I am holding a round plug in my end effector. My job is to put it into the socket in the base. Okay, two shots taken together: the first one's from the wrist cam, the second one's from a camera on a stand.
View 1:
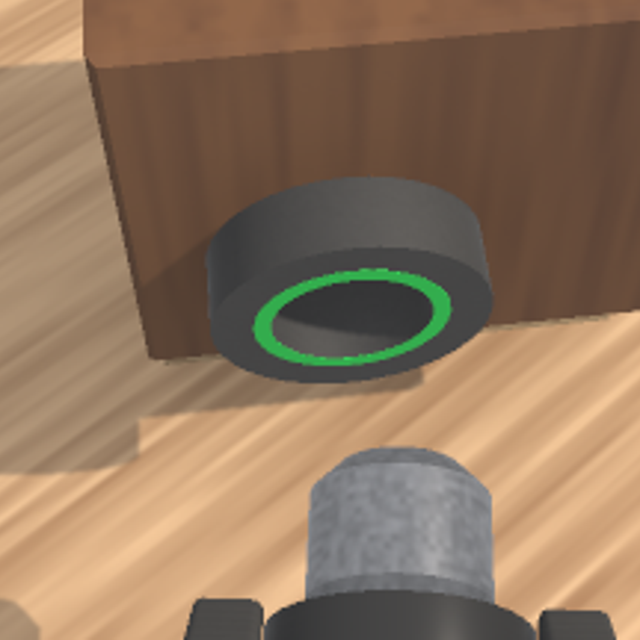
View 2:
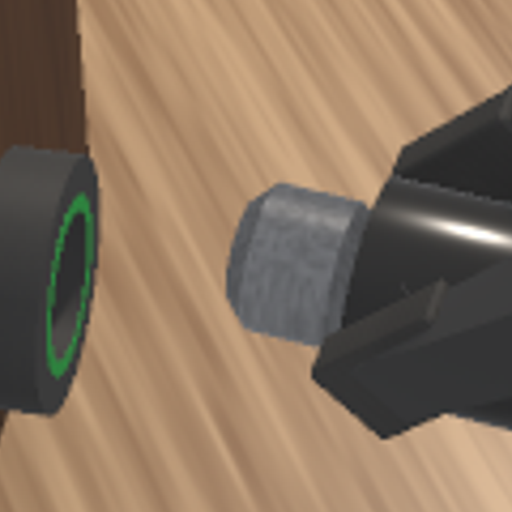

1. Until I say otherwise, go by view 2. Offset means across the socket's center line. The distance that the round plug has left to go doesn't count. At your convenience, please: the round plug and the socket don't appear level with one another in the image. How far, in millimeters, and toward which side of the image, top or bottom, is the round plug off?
Toward the top, 6 mm
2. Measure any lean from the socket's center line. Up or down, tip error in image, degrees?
Up 6°
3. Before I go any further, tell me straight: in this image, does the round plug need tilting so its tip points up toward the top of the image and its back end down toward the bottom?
No
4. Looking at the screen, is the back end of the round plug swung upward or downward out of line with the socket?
downward
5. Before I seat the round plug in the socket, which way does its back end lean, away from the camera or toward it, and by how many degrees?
Toward the camera, by 5 degrees.
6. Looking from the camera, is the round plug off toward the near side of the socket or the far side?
Near side
